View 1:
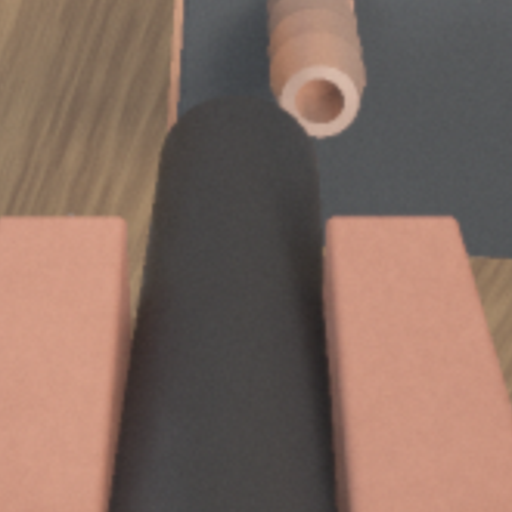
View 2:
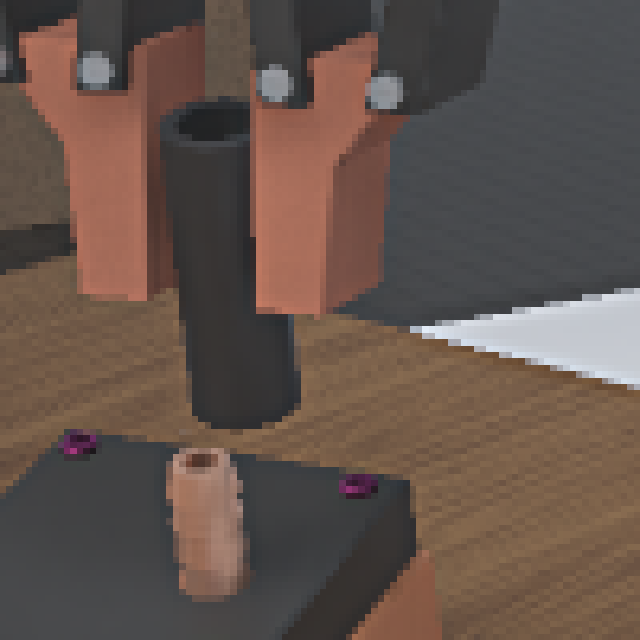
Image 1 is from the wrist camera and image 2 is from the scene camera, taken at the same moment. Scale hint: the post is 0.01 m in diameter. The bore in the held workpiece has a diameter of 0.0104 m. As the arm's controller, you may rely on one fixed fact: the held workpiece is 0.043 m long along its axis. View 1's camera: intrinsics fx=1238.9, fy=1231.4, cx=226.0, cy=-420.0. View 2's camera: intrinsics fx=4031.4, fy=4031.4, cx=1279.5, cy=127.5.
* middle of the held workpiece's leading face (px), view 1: x=238, y=166
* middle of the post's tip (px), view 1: x=319, y=101
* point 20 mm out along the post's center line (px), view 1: x=332, y=236
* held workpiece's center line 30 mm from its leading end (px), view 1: x=226, y=437
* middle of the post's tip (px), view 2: x=199, y=461
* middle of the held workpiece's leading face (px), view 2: x=246, y=403
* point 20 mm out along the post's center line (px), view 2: x=182, y=337
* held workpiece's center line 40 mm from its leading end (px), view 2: x=218, y=146
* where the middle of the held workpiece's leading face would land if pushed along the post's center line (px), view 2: x=255, y=466
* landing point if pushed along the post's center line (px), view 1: x=239, y=102

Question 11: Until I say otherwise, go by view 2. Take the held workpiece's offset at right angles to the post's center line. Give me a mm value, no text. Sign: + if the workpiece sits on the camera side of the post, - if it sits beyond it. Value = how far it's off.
3.6

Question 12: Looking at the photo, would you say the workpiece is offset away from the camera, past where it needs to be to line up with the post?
No

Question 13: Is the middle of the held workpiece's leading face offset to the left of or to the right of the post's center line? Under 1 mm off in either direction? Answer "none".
right

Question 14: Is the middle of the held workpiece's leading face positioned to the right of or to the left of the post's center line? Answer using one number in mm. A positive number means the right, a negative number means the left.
7.3
